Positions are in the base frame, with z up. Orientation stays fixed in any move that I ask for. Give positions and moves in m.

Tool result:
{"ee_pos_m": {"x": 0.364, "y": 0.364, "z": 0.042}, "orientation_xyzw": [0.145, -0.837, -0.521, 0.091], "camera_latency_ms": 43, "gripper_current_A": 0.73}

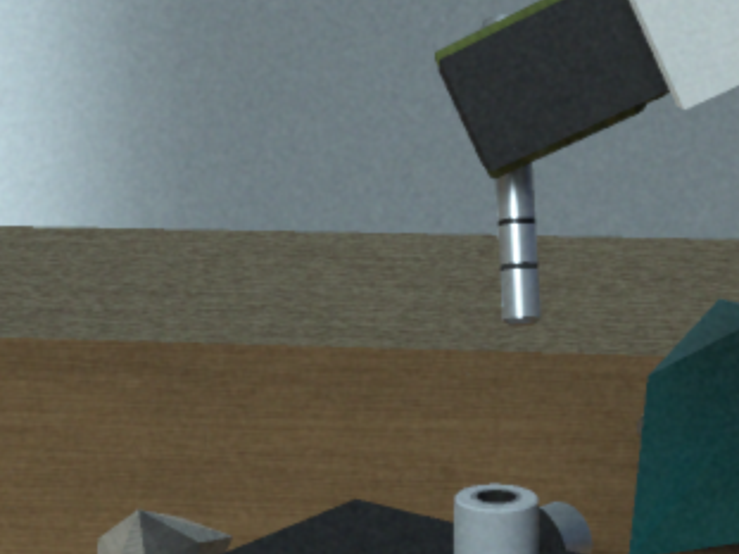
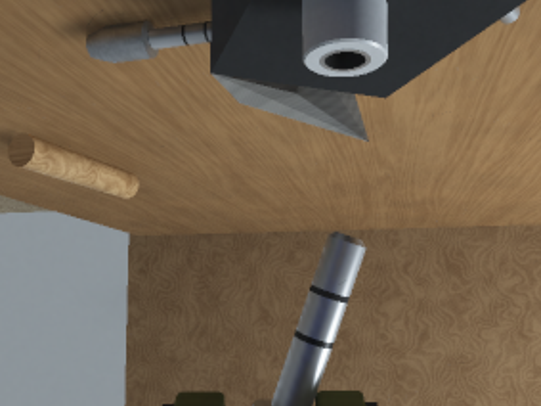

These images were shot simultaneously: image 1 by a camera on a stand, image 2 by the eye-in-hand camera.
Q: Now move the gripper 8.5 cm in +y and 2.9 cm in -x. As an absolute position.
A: {"x": 0.335, "y": 0.449, "z": 0.042}
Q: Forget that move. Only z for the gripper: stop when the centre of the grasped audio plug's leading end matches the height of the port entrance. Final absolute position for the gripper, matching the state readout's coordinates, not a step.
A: {"x": 0.364, "y": 0.364, "z": 0.012}
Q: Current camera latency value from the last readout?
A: 43 ms
